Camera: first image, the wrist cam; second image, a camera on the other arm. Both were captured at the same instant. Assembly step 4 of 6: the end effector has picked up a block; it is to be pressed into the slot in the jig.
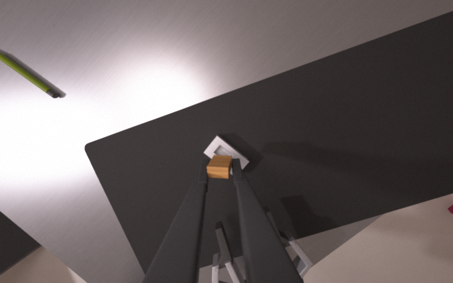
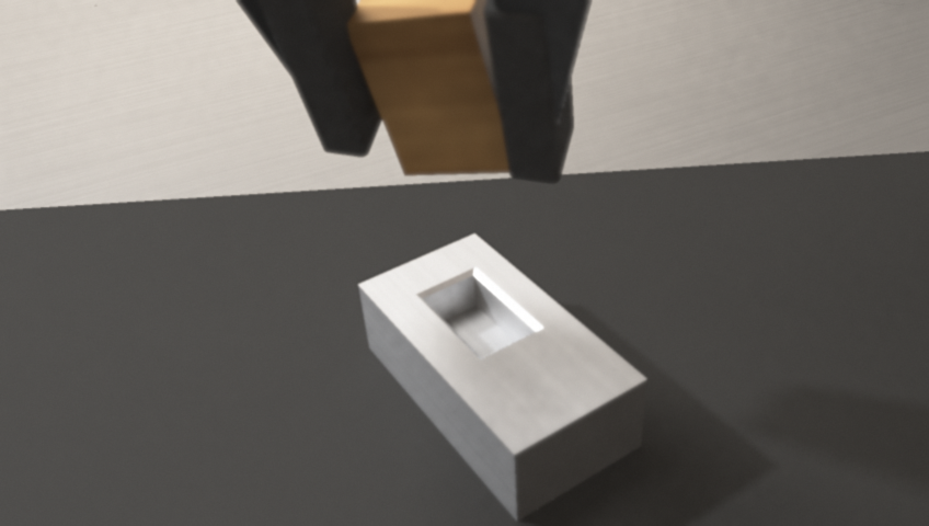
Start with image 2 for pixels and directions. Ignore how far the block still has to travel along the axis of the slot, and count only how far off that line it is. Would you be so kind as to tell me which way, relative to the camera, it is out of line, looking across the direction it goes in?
Away from the camera
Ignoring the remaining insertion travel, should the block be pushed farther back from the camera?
No.
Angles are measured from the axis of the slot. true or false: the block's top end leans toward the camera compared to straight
true
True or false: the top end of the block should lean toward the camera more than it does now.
False
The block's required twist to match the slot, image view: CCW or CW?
CW
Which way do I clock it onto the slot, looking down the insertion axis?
Clockwise
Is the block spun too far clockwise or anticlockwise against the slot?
anticlockwise
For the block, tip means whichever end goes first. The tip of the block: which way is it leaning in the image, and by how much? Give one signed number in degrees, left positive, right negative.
-12°
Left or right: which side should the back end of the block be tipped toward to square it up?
Right
